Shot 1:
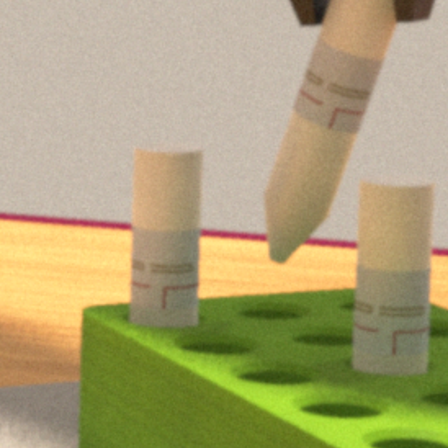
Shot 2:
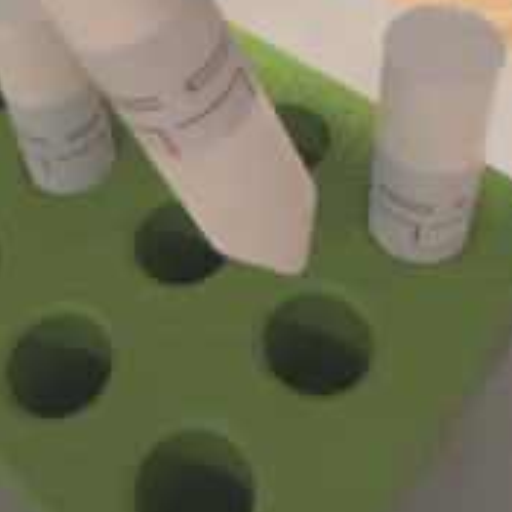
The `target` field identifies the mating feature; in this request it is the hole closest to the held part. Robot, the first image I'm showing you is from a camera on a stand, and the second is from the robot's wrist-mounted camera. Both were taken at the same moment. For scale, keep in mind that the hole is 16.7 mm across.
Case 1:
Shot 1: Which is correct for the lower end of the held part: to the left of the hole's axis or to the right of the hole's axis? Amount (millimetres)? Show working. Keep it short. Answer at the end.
Lower end at (276, 260), hole at (269, 310)
Gap along the axis ≈ 13.3 mm
Pushed straight in, it lands at (274, 315)
Its miss has a component of 5.4 px to the right
Scale that way ≈ 4.21 px/mm
Offset = 5.4 / 4.21 = 1.3 mm
Answer: 1.3 mm right
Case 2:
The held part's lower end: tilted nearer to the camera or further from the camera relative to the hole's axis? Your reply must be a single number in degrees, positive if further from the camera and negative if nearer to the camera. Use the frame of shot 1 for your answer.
+8
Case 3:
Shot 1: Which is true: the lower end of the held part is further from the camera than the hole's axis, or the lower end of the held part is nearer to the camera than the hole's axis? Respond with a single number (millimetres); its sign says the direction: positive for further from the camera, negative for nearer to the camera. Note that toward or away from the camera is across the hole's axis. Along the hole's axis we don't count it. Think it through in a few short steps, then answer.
Shot 1: lower end at (276, 260), hole at (269, 310)
Shot 2: lower end at (293, 262), hole at (317, 337)
Let g be the gap along the axis, d the offset away from shot 1's camera, and s the offset to the right in shot 1
s ≈ 1.3 mm
In shot 1 it looks 11.9 mm out along the axis: 0.98 g + 0.21 d = 11.9
In shot 2 it looks 10.0 mm out along the axis: 0.45 g - 0.8 d - 0.39 s = 10.0
Solving: g = 13.3 mm, d = -5.6 mm
Answer: -5.6
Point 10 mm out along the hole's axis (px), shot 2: (317, 304)
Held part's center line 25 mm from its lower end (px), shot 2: (229, 160)
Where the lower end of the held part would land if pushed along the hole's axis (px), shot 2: (294, 308)
